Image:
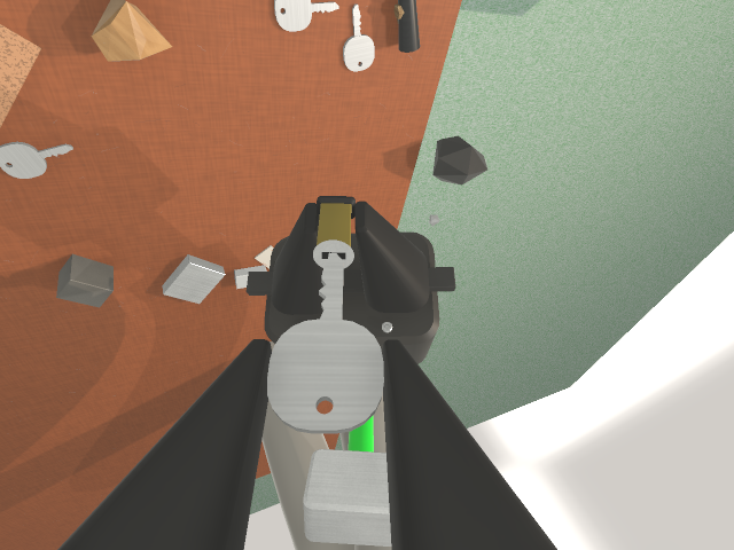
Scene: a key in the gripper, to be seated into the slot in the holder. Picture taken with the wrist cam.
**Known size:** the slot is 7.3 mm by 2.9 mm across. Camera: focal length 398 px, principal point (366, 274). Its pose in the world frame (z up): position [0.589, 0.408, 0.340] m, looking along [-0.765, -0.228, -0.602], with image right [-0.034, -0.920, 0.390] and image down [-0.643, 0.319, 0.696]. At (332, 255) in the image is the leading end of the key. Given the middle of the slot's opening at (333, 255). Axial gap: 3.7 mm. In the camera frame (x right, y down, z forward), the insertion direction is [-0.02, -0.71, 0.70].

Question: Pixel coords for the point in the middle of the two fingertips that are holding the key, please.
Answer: (327, 352)

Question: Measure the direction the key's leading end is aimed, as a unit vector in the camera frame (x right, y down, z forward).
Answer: [-0.01, -0.83, 0.56]

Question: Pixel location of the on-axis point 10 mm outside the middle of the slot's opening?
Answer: (332, 279)

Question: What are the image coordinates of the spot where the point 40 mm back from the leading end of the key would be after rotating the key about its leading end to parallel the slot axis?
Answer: (325, 376)

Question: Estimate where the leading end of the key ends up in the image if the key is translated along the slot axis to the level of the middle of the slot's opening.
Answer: (333, 247)

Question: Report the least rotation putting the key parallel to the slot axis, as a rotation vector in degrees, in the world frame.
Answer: [1, 9, -4]

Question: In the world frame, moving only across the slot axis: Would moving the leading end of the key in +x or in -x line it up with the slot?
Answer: -x

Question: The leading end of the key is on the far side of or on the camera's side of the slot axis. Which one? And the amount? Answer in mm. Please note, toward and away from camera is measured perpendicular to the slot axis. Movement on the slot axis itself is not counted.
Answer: camera's side, 4 mm

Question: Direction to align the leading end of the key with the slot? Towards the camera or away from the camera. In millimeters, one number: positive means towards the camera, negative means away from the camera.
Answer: -4

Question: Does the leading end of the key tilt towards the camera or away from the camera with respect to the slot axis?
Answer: towards

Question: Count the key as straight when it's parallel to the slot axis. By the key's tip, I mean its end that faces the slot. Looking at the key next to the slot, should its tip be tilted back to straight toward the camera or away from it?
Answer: Its tip should be tilted back away from the camera.

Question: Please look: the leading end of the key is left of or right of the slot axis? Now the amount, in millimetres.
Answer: 0 mm

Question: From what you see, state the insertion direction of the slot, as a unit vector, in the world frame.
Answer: [-0.08, -0.37, -0.93]

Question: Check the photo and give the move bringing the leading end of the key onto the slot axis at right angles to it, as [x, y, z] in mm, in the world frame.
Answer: [-3.5, 0.3, 0.2]
